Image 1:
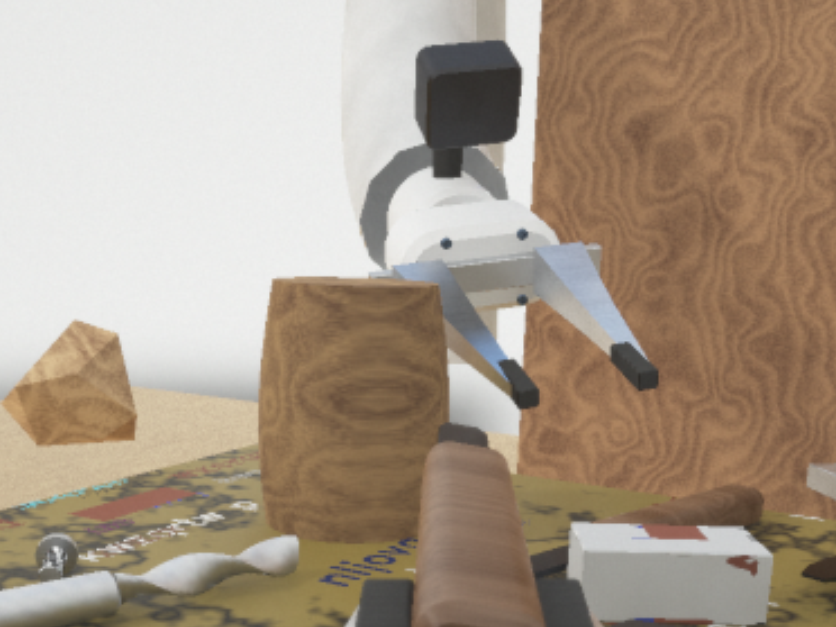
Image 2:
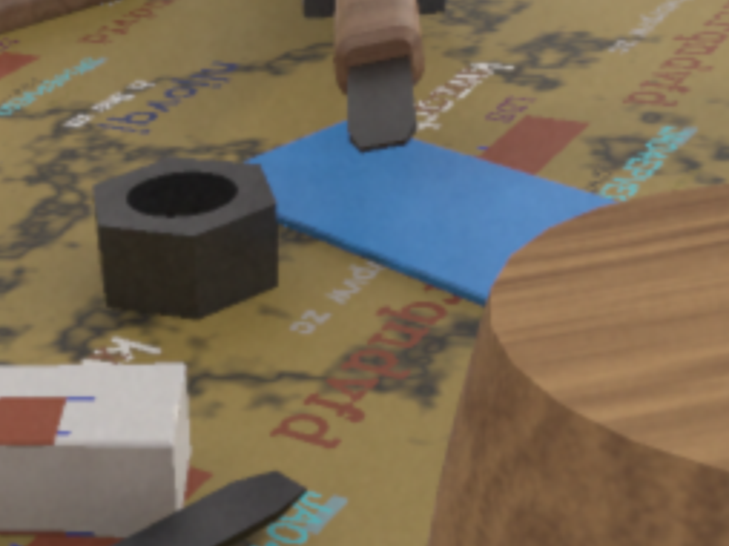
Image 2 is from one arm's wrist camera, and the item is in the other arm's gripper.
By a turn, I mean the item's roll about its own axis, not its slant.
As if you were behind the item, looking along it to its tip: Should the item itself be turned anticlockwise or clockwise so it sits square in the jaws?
Anticlockwise
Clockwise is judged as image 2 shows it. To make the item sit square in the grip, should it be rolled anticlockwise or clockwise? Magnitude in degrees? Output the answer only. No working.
10° clockwise
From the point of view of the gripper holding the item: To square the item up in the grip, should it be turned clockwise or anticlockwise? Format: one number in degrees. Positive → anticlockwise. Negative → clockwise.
10
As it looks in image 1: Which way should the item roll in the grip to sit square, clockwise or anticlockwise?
Anticlockwise
